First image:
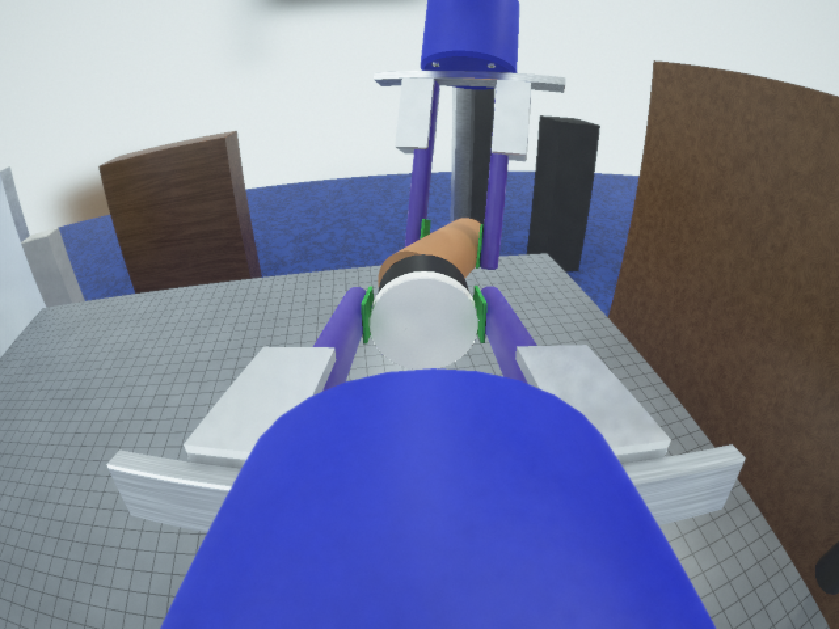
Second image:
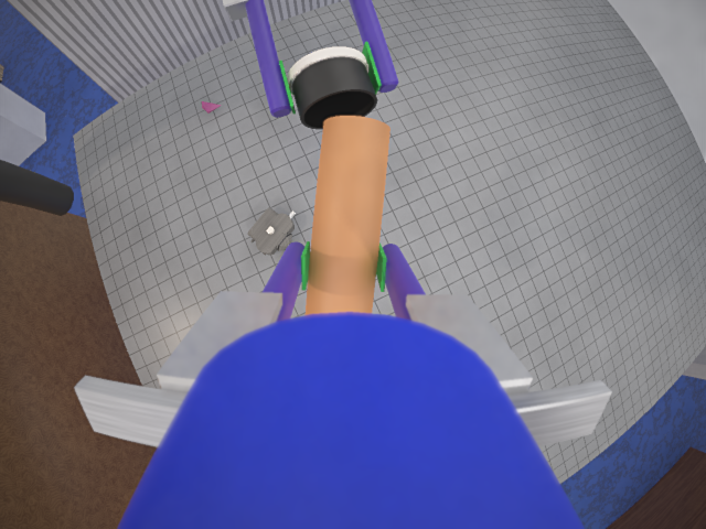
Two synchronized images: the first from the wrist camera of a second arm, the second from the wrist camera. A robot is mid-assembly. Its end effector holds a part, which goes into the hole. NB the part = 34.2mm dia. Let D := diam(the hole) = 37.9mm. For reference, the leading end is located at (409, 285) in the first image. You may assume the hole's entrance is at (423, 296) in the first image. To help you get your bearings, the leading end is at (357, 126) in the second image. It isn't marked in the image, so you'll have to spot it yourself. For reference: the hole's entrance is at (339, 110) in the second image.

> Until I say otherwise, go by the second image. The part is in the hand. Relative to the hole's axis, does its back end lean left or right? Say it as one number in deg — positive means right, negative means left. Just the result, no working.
-22

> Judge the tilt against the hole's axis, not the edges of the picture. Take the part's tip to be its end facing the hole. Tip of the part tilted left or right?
Right

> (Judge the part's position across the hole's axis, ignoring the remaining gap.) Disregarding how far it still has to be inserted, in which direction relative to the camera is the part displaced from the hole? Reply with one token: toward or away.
away

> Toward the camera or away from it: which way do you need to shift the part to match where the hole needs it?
Toward

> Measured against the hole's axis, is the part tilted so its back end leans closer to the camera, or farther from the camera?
farther

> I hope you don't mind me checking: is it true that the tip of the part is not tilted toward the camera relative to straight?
No

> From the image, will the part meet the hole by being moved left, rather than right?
Yes
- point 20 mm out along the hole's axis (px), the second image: (349, 144)
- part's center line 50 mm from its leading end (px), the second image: (347, 222)
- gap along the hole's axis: 11.1 mm
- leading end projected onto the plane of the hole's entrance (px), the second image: (351, 108)
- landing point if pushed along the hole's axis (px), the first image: (409, 296)
